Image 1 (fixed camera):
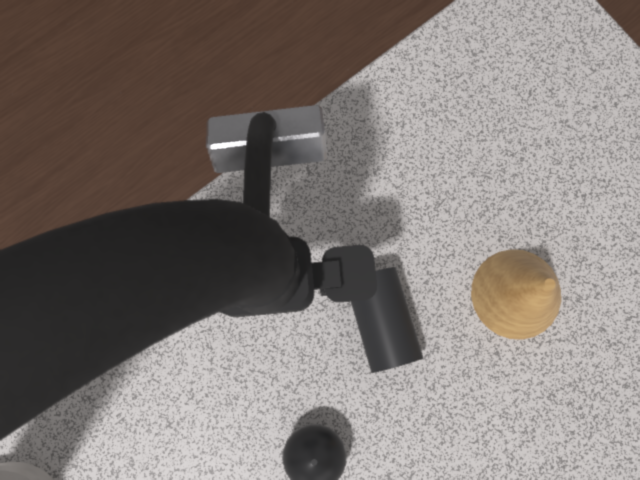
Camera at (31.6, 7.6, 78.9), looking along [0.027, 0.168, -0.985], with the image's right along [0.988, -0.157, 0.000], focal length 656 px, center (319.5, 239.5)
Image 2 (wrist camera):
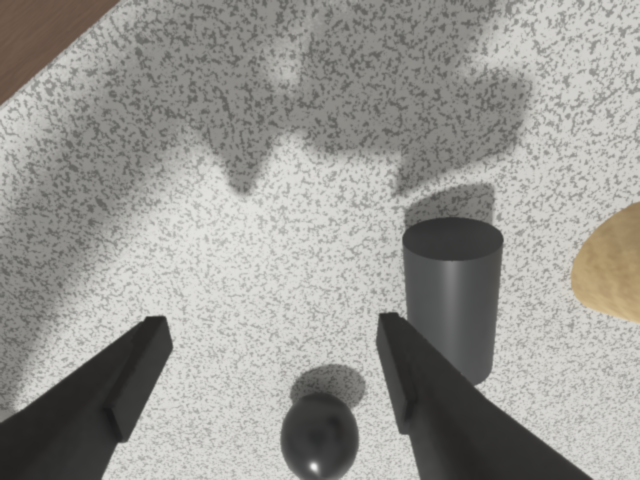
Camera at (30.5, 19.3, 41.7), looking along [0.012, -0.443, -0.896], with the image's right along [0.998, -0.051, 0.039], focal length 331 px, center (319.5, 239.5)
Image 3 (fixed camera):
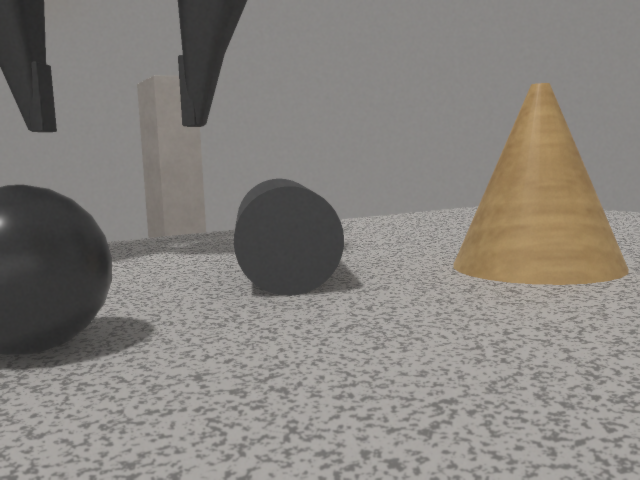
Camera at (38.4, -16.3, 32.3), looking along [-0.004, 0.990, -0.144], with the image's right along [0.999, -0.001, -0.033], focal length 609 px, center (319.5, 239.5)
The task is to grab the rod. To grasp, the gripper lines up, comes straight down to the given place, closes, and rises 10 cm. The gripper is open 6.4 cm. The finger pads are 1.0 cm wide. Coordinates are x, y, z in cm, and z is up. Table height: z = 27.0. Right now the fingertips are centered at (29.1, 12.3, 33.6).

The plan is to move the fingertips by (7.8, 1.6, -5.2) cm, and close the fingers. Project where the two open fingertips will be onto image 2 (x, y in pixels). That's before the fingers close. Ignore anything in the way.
(386, 208) and (530, 208)

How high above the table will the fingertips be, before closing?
1.4 cm

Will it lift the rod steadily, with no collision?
No.
